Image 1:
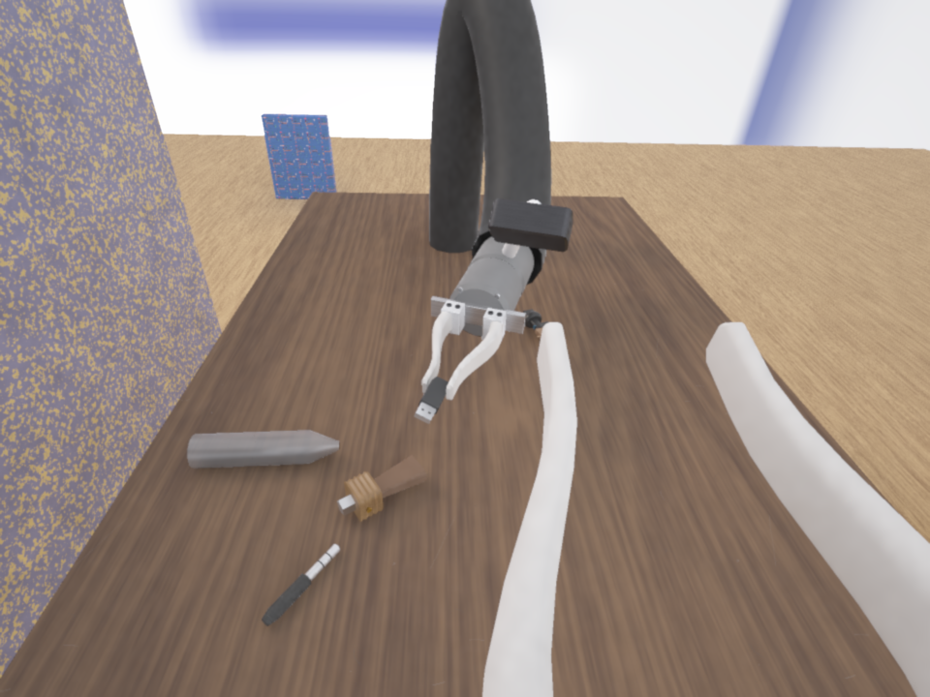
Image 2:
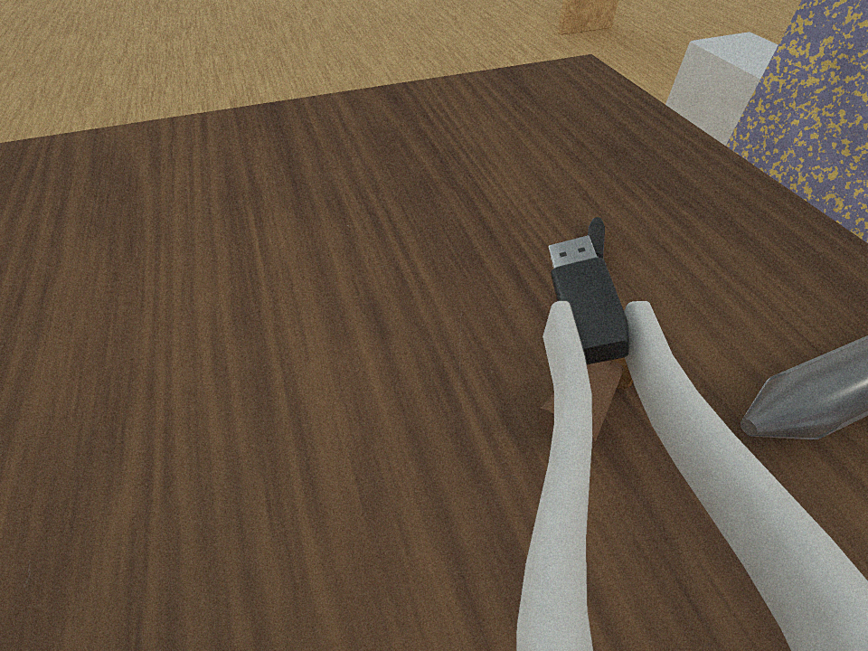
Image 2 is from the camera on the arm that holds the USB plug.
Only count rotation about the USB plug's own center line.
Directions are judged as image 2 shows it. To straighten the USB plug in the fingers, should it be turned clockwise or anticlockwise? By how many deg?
19° clockwise
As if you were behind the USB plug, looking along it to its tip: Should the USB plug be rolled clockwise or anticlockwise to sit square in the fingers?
Clockwise
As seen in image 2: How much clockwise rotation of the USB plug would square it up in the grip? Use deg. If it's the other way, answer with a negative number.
19
